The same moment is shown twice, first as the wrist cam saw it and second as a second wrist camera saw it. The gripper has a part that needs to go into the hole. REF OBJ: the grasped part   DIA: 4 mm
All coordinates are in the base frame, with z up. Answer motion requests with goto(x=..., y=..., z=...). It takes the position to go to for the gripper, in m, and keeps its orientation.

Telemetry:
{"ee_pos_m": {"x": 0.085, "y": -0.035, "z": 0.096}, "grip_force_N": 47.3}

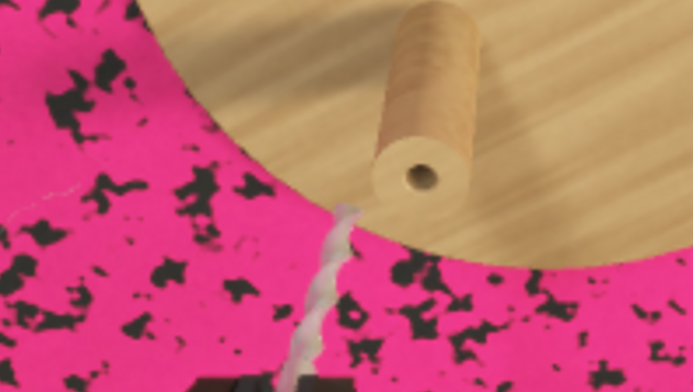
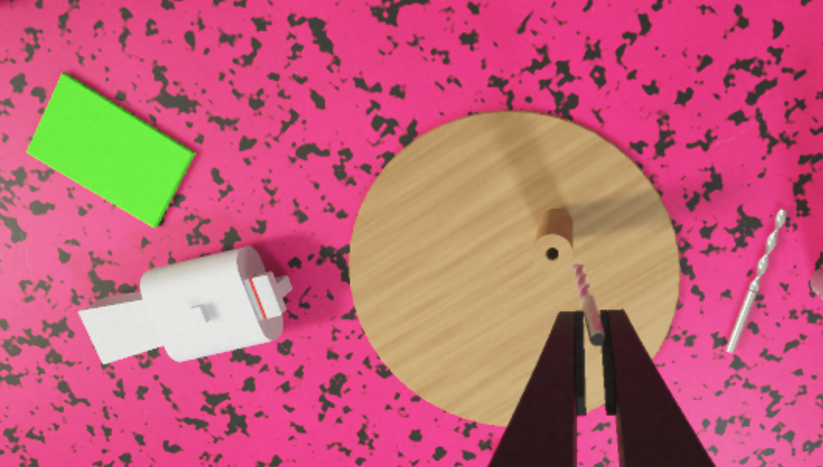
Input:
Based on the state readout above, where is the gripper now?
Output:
{"x": 0.085, "y": -0.035, "z": 0.096}
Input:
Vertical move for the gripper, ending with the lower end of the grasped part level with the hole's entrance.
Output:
goto(x=0.085, y=-0.035, z=0.086)
